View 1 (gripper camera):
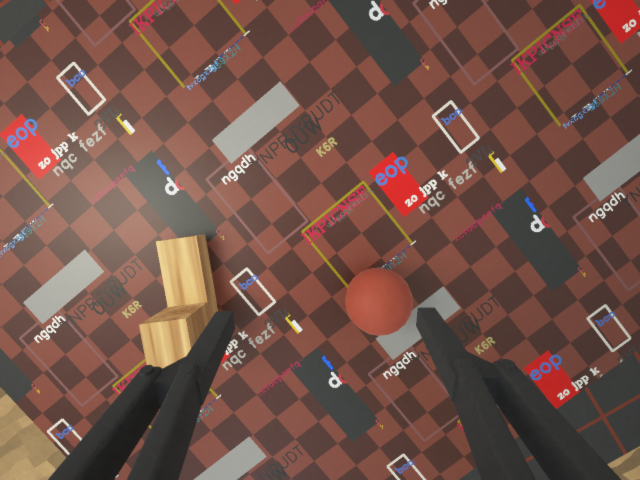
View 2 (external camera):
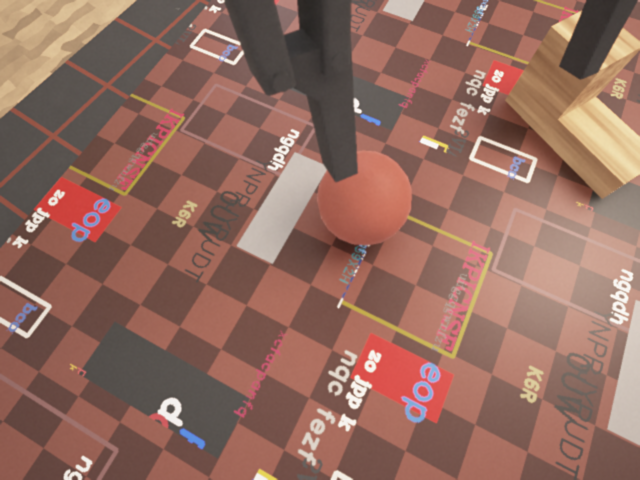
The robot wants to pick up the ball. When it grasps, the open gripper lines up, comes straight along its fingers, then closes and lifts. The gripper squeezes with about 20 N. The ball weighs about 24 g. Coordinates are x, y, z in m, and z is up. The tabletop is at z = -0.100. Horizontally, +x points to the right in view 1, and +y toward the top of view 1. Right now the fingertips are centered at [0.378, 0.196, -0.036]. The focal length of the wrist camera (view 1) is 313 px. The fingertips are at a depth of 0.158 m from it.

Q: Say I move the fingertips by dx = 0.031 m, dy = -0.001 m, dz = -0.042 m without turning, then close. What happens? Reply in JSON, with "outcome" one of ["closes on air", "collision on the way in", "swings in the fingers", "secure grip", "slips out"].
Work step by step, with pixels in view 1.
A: Open fingertips: [300, 299] and [445, 296]
Their height above the table: 0.022 m
Way in: clear.
The fingers overlap it by 0.021 m from their tips.
Width at the pads: 0.042 m
Once gripped, the pads press on it about 5° from head-on.
Weight: about 24 g
Center of mass: [378, 300]
The pads can hold that.
Answer: {"outcome": "secure grip"}

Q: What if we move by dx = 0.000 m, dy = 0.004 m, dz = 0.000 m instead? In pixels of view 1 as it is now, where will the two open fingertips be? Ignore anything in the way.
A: [233, 312] and [417, 308]

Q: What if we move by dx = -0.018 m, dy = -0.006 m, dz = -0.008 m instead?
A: [205, 325] and [378, 322]

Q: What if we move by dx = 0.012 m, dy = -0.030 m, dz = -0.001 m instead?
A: [259, 377] and [438, 374]

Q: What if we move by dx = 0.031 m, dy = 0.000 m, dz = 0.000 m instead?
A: [295, 320] and [478, 317]

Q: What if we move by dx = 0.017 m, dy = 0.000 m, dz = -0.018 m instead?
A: [273, 309] and [438, 306]

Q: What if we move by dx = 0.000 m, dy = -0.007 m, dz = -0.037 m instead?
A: [251, 310] and [398, 307]
